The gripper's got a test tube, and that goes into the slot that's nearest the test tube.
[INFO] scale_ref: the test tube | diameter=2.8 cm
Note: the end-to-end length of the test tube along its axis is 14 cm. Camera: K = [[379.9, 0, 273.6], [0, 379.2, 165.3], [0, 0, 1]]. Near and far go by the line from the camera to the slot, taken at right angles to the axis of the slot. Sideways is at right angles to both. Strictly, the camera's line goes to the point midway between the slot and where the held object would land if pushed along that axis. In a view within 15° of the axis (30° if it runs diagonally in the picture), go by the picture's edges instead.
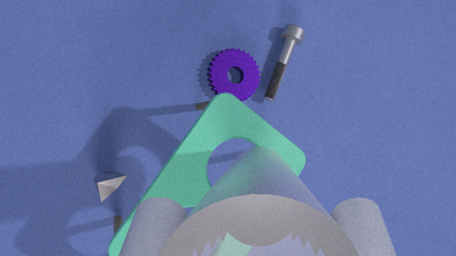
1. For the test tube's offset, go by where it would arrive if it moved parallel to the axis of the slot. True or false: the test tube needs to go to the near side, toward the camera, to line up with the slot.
True
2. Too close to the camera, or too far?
Too far.
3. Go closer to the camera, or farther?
Closer.
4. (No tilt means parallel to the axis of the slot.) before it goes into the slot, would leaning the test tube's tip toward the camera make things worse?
no
